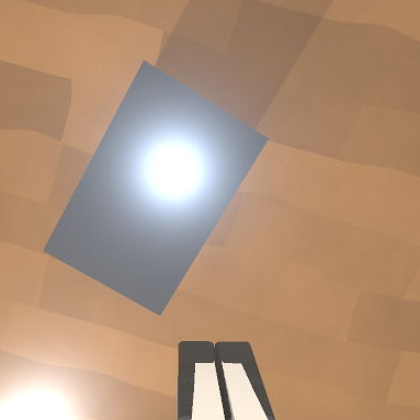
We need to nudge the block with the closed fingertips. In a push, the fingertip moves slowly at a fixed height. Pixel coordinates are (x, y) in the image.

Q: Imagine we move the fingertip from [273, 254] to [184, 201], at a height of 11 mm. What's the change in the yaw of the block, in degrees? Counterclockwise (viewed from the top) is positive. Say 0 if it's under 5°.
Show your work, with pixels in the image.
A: In the image, it goes mostly left.
The center of mass is at [156, 191]. Projected to the push's height, it's at [159, 188].
The push's line passes through the center of mass.
Pushing left, through the center of mass, slides it with almost no turn.
Answer: 0
